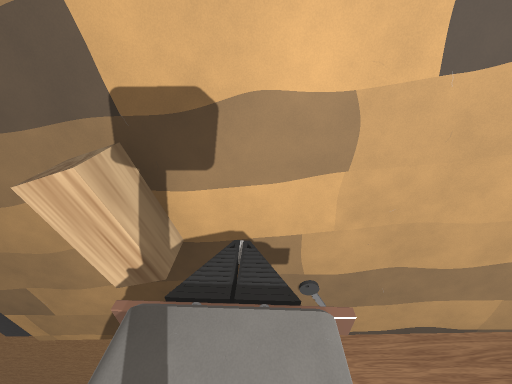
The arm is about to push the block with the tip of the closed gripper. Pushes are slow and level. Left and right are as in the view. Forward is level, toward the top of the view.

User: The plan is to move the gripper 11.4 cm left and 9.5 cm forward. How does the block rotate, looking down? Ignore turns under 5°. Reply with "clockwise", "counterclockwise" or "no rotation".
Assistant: counterclockwise

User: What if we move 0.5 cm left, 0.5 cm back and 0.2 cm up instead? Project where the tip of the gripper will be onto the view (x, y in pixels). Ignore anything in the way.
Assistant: (236, 249)

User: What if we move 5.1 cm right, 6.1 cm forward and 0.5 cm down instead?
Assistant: (320, 168)

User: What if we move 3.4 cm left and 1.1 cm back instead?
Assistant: (200, 252)

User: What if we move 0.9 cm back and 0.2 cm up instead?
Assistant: (242, 254)
